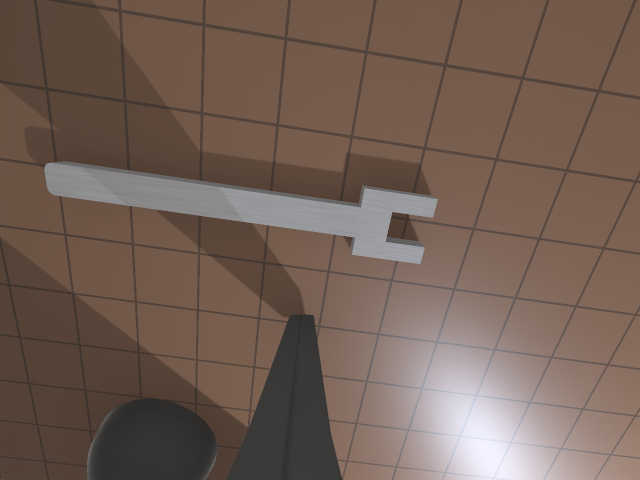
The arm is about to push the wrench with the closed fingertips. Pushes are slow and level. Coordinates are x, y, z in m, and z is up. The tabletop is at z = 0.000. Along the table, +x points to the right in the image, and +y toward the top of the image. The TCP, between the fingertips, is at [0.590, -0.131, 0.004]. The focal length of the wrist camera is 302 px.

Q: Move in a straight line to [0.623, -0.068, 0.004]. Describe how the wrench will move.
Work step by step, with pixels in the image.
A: The push goes from [302, 322] to [372, 206].
In the image, it goes mostly up.
The center of mass is at [261, 206].
The push's line passes right of the center of mass.
Pushing up, right of the center of mass, turns it counterclockwise.
Answer: It slides, and turns counterclockwise by about 20° (seen from above).
